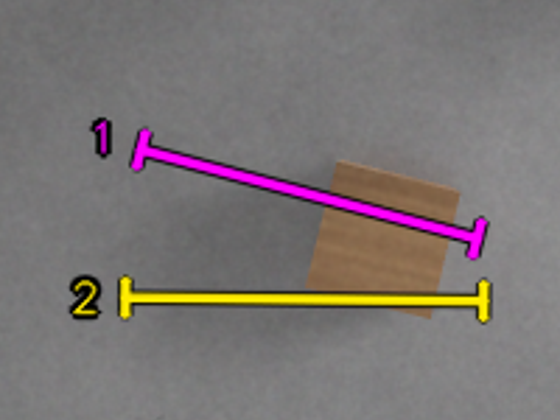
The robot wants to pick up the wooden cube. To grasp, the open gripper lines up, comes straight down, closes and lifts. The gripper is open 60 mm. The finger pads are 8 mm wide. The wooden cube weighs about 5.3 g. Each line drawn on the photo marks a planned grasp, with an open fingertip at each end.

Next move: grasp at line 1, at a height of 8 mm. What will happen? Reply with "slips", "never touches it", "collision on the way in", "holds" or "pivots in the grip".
holds
